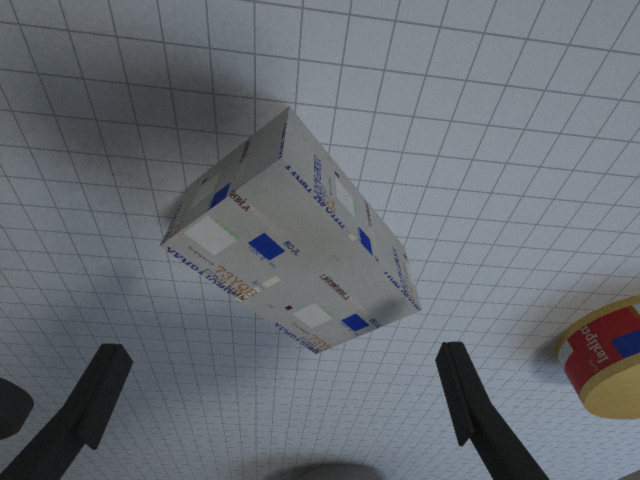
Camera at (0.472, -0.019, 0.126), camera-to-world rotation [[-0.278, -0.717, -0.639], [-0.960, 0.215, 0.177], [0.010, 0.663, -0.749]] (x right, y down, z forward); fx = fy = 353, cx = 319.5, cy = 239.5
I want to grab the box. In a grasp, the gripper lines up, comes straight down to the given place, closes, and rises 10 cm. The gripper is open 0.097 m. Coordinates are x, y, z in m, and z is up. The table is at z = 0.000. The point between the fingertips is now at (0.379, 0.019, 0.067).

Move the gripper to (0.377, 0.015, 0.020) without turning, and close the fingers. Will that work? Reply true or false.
true

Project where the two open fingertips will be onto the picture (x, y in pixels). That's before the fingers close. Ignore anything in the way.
(184, 251) and (418, 250)

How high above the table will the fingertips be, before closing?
0.020 m
